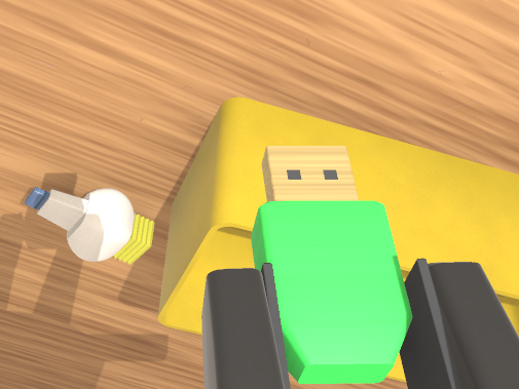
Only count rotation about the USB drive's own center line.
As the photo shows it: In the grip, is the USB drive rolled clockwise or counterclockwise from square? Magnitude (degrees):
clockwise, 2 degrees
